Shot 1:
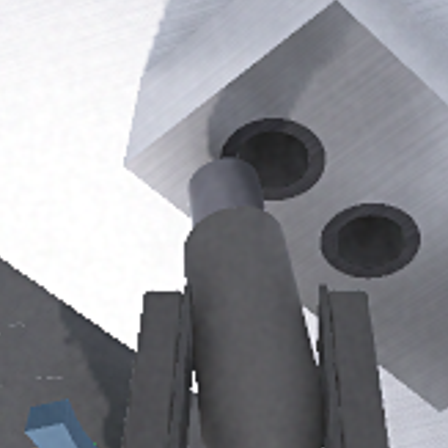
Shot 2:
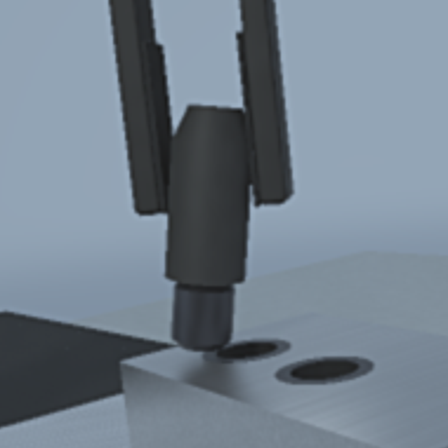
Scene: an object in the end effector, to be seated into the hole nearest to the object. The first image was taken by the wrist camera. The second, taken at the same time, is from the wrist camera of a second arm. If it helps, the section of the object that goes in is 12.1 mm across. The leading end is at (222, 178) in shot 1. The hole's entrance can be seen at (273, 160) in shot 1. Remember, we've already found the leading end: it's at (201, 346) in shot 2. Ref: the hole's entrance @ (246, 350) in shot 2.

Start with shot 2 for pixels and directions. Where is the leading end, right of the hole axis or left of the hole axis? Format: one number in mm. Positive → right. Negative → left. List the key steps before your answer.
Leading end at (201, 346), hole at (246, 350)
Gap along the axis ≈ 2.1 mm
Pushed straight in, it lands at (202, 356)
Its miss has a component of 44.9 px left
Scale that way ≈ 5.06 px/mm
Offset = 44.9 / 5.06 = 8.9 mm
=> -8.9
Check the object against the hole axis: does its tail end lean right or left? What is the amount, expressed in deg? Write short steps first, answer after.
Leading end at (201, 346)
30 mm back along its center line: (210, 197)
If it were straight, that would be at (184, 197)
The difference has a component of 25.8 px right
At about 5.2 px/mm, that's 25.8 / 5.2 = 5.0 mm
Its tail end leans asin(5.0 / 30) = 10° that way, so its leading end points left
=> 10° right
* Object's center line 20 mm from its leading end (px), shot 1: (239, 279)
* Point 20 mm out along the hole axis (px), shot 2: (236, 253)
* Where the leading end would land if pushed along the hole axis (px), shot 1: (222, 169)
